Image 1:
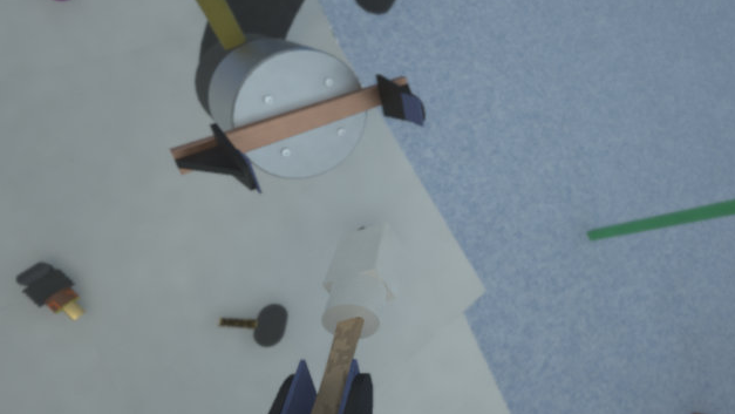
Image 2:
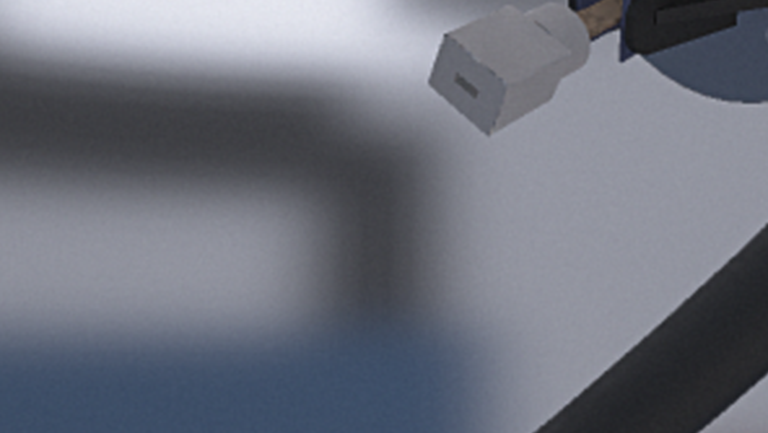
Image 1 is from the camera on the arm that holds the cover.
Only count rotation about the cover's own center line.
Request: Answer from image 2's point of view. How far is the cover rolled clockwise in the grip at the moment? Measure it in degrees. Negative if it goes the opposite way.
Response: 22
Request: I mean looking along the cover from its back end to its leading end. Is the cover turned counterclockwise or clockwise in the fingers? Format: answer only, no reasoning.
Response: counterclockwise
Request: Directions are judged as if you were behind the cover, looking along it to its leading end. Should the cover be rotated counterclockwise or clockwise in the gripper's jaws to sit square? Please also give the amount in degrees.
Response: 22° clockwise
